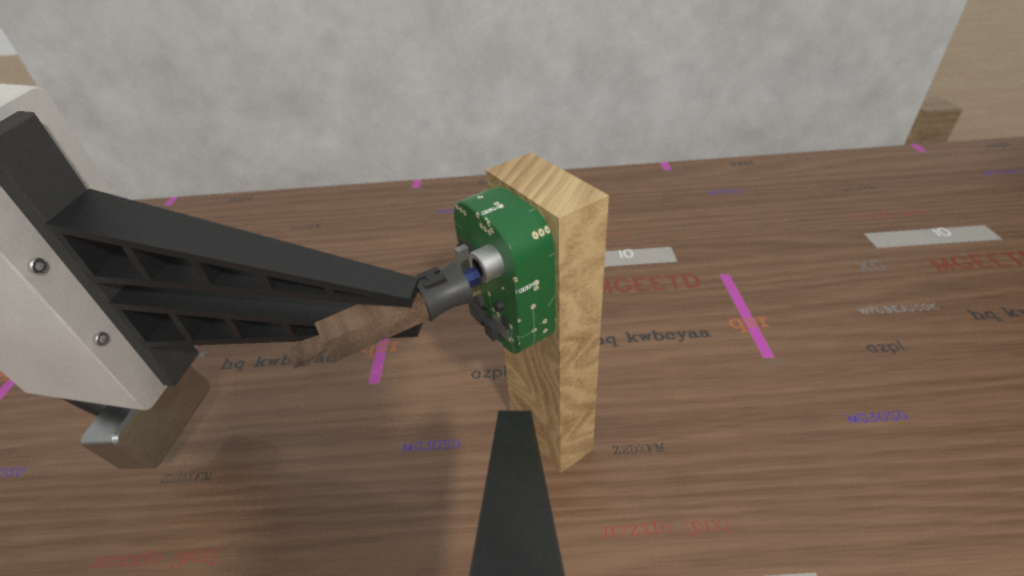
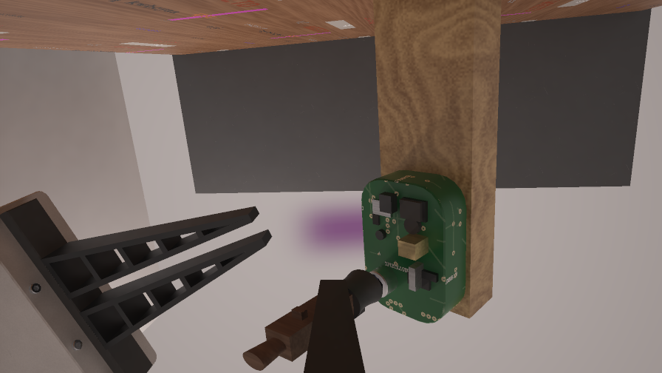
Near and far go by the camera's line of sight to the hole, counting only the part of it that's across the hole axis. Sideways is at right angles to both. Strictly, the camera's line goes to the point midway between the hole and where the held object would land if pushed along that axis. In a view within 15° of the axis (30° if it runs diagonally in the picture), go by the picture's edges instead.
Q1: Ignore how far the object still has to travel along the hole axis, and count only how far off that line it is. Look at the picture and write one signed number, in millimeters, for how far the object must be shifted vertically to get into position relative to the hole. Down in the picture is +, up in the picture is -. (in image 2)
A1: +2.2 mm
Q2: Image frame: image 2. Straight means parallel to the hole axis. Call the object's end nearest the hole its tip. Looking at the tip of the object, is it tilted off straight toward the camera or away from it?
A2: Away
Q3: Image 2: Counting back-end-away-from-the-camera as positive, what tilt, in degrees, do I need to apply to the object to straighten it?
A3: 6 degrees
